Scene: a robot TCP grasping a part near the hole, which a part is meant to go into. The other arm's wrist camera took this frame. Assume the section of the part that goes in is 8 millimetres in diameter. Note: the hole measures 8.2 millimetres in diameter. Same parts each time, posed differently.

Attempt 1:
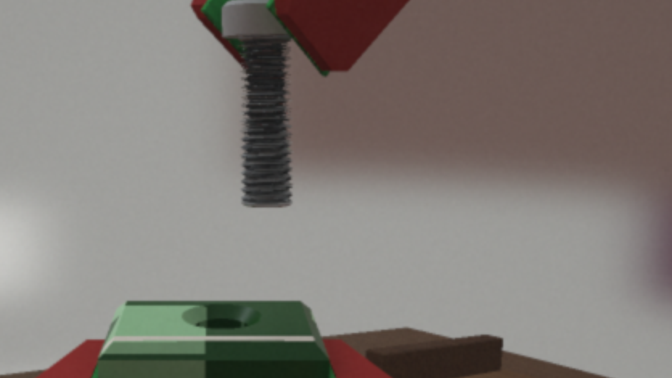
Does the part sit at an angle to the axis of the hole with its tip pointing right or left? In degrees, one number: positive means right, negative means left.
1.3
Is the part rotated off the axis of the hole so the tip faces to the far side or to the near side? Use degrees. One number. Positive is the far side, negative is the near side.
-1.5
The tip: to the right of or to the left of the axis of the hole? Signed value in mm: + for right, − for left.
6.5
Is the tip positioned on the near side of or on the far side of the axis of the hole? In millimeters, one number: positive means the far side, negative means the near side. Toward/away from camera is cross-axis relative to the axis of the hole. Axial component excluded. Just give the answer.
7.3

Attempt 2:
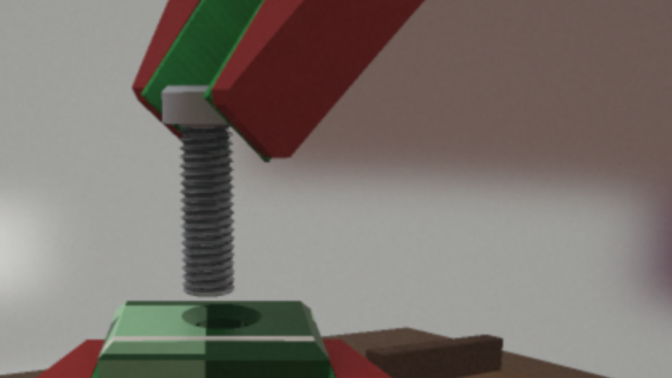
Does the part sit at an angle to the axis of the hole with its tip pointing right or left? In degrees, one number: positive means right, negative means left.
0.7
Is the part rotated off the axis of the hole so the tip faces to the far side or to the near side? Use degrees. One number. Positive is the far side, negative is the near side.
-0.9
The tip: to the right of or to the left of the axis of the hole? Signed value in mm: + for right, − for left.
-2.0
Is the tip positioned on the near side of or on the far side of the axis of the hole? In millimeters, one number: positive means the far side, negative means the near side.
3.4

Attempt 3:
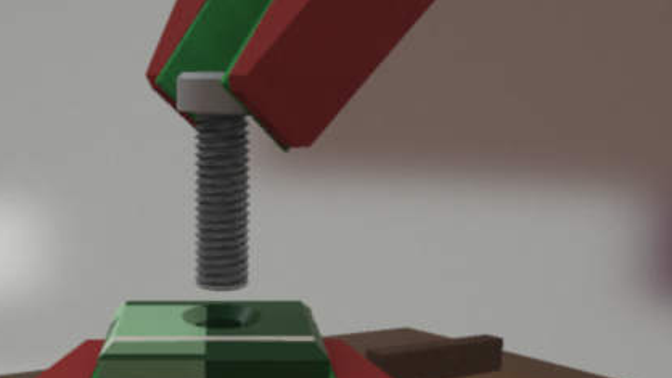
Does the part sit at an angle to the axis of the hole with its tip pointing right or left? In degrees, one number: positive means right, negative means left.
0.0
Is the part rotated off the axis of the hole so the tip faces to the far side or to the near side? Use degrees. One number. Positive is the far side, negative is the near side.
0.0
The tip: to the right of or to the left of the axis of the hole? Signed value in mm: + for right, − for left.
0.0
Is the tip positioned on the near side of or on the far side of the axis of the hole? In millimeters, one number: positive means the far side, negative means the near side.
0.0
